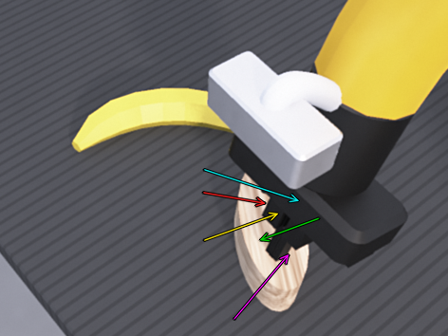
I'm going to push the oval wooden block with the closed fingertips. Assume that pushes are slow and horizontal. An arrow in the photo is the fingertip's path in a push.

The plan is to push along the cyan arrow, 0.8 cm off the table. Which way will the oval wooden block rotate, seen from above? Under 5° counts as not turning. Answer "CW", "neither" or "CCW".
CW
